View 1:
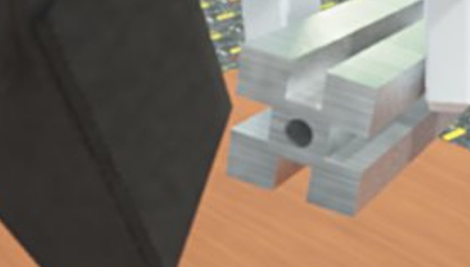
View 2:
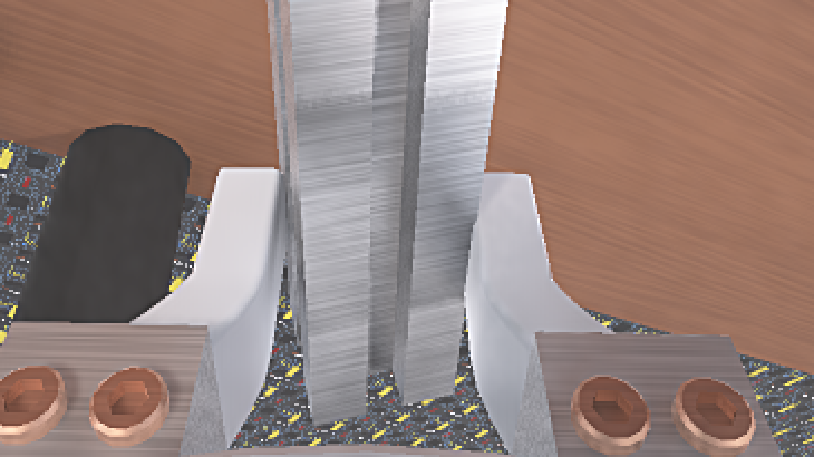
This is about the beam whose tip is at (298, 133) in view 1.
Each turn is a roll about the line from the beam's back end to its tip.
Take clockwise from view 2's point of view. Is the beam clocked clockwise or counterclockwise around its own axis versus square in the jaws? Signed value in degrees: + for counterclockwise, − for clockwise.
15
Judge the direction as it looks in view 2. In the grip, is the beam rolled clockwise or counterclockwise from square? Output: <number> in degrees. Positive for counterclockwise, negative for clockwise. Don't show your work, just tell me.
15
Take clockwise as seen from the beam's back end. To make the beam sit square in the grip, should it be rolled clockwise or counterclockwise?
Clockwise
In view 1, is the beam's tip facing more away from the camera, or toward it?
Toward
